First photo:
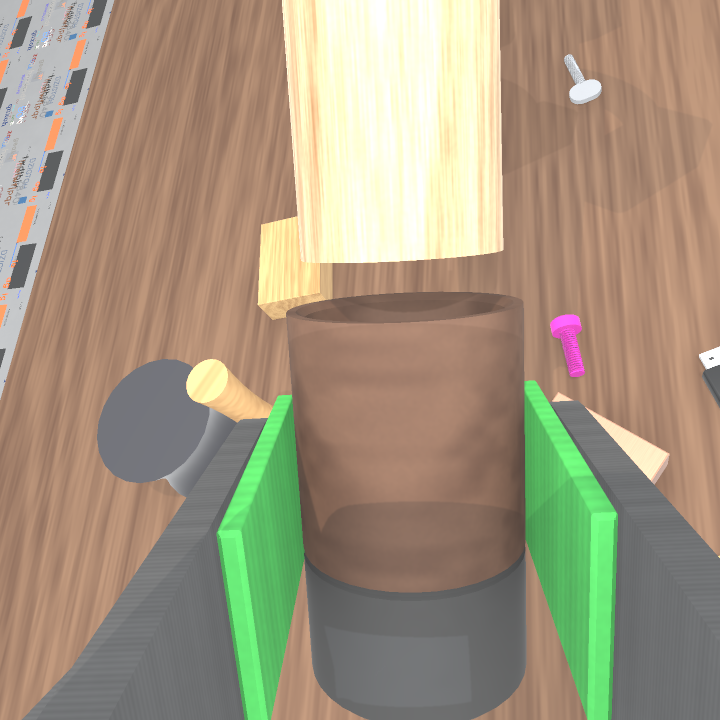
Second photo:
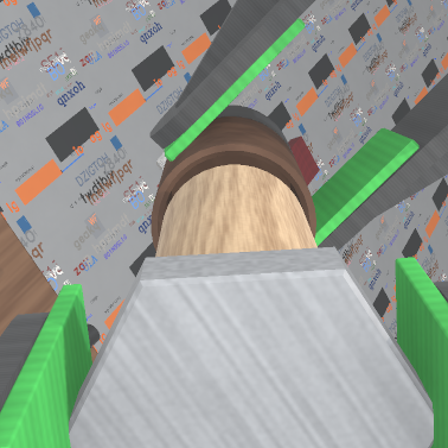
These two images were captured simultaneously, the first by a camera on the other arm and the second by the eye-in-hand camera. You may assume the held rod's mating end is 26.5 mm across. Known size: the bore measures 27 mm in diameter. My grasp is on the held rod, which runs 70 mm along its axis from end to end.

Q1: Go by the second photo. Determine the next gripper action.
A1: It's lined up and straight, so guide it straight in.
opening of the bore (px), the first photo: (403, 305)
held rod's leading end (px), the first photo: (401, 254)
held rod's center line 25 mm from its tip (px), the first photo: (392, 53)
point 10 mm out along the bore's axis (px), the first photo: (400, 229)
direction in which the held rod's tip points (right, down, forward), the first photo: [0.06, 0.98, 0.20]
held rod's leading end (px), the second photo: (234, 236)
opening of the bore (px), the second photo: (233, 225)
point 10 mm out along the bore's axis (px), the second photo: (234, 241)
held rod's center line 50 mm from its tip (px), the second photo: (243, 351)
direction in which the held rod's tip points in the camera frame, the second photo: [0.03, -0.29, 0.96]
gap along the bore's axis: 7 mm
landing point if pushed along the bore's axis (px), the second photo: (233, 225)
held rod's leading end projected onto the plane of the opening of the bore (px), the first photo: (403, 305)
